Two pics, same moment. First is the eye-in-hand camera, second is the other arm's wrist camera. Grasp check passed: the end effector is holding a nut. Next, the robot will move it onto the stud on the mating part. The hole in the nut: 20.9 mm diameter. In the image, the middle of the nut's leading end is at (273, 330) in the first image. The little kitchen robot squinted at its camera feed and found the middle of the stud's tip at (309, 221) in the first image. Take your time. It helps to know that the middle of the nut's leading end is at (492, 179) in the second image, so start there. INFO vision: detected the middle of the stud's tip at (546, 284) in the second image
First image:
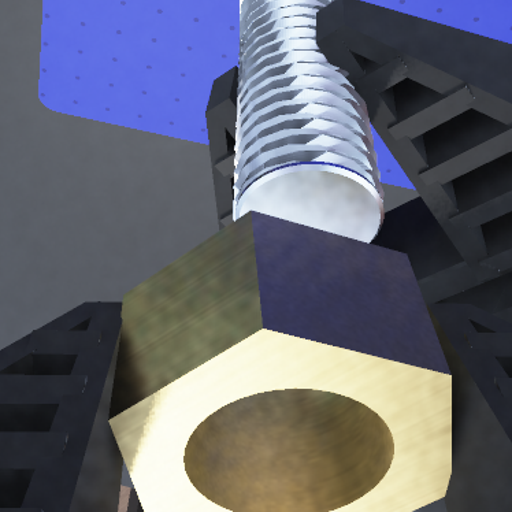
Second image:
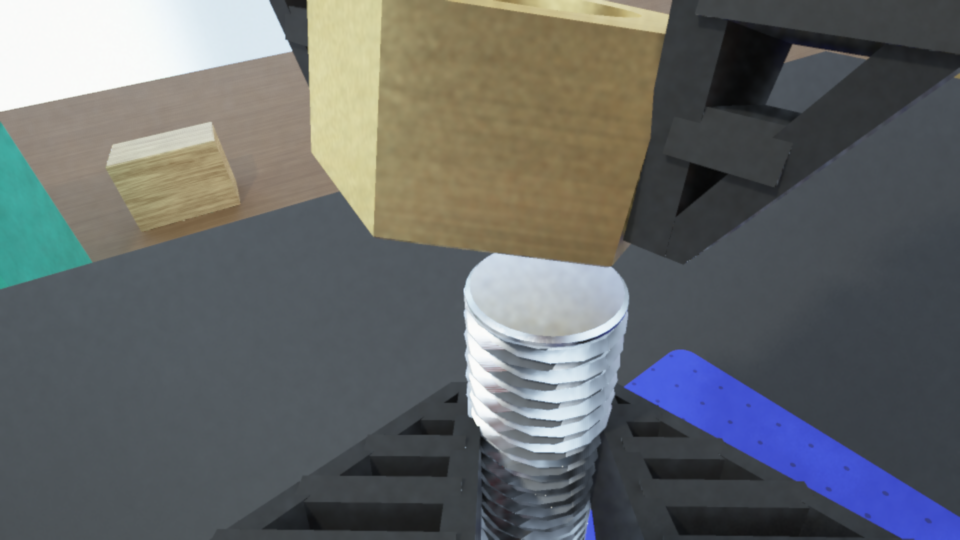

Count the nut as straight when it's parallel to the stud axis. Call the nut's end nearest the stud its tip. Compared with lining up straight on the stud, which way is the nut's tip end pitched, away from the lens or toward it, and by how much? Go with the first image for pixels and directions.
Away from the lens, 8°
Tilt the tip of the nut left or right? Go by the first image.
Right
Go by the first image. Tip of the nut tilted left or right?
Left
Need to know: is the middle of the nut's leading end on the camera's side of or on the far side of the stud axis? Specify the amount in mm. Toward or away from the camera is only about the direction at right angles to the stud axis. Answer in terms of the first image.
Far side, 3.8 mm
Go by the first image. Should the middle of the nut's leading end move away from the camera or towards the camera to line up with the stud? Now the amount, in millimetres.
Towards, 3.8 mm
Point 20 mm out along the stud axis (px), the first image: (319, 357)
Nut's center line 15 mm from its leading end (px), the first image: (286, 440)
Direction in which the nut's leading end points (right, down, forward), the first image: [-0.02, -0.53, 0.85]
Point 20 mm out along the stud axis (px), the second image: (558, 118)
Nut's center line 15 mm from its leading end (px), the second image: (517, 20)
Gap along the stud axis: 13.7 mm
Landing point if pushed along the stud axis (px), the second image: (492, 285)
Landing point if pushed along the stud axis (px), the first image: (271, 242)
